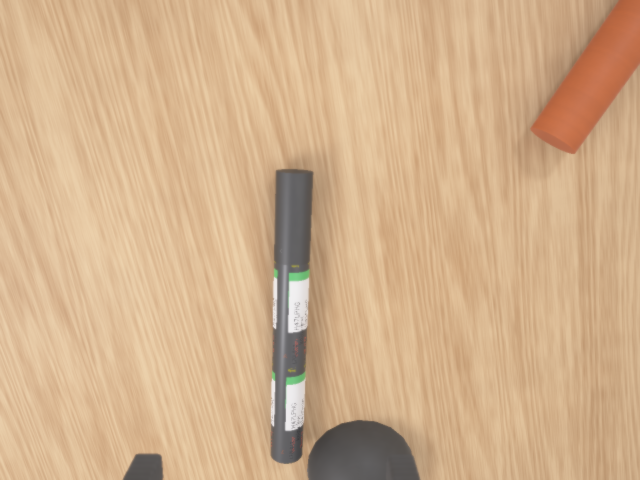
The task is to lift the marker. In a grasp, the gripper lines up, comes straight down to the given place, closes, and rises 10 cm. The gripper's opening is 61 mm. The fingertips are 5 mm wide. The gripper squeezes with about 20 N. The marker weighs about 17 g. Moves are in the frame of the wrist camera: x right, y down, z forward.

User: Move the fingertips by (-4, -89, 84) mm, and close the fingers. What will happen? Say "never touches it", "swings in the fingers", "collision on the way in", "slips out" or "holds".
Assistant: holds

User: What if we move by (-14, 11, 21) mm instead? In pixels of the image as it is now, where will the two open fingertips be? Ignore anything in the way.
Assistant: (138, 471) and (332, 472)

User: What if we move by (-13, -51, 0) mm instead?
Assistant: (117, 277) and (340, 279)

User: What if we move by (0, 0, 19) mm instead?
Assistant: (181, 439) and (378, 439)
